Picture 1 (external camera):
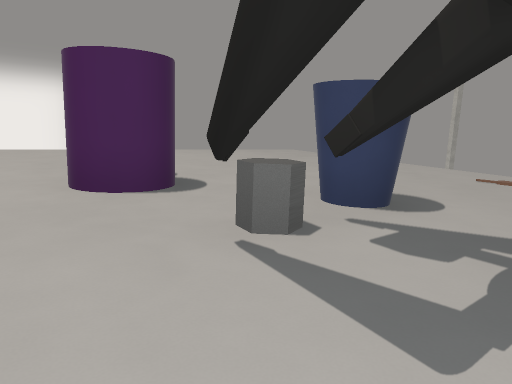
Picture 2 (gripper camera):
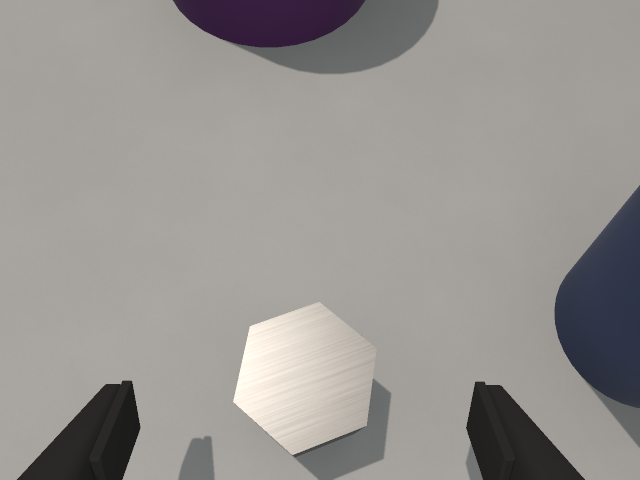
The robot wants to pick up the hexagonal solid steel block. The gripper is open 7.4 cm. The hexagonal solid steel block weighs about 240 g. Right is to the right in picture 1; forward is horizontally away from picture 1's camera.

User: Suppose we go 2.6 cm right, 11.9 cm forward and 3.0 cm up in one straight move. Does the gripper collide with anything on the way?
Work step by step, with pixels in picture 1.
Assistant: Path of the gripper's tip: [281, 148] to [304, 103]
Height above the table: 4.3 cm to 7.3 cm
After 3.6 cm, a finger hits the cup at [355, 105].
Answer: Yes
